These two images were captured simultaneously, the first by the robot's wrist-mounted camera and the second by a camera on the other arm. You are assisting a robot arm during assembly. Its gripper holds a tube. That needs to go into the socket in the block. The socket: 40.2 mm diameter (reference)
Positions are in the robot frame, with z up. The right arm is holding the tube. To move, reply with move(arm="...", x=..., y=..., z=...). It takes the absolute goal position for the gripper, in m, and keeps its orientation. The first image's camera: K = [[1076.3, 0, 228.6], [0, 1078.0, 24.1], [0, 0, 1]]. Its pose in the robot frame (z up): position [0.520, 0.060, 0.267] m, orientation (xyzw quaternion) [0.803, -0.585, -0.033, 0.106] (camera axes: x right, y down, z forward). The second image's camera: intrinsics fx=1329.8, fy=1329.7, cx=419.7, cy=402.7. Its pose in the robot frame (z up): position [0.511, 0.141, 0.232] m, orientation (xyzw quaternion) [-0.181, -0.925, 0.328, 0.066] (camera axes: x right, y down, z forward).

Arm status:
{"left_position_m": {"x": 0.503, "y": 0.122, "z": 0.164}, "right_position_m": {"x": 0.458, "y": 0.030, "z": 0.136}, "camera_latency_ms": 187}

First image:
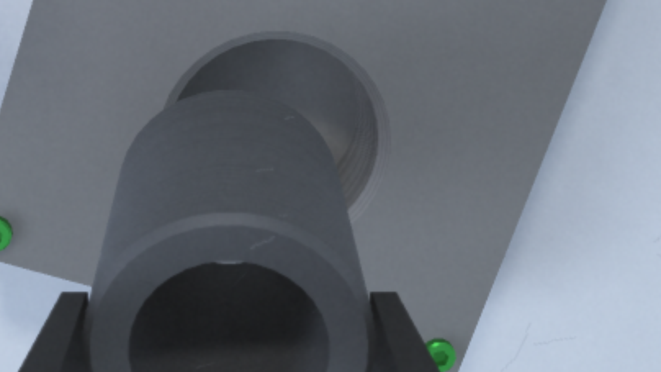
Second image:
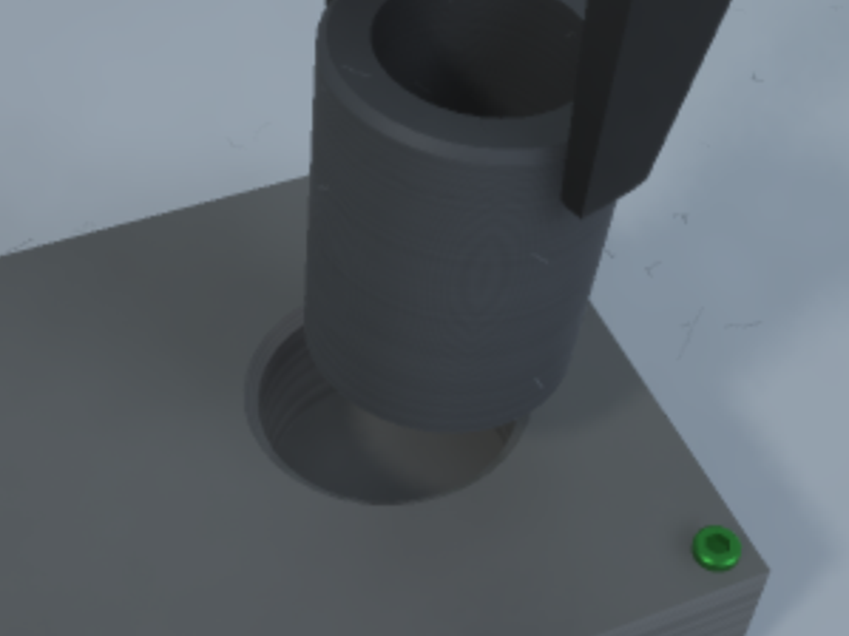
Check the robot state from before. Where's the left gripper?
{"x": 0.503, "y": 0.122, "z": 0.164}
